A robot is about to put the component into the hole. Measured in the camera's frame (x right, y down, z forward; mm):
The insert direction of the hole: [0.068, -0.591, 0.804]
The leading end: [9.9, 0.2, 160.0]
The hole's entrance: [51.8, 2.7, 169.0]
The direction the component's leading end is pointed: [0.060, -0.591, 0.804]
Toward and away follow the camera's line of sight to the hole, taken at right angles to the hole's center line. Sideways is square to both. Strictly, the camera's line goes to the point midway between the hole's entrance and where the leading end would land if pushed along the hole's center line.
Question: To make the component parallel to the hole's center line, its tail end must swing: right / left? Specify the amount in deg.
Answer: 0 degrees
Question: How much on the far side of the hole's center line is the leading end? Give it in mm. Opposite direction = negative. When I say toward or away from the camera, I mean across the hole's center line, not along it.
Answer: -16.1
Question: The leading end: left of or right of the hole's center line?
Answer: Left
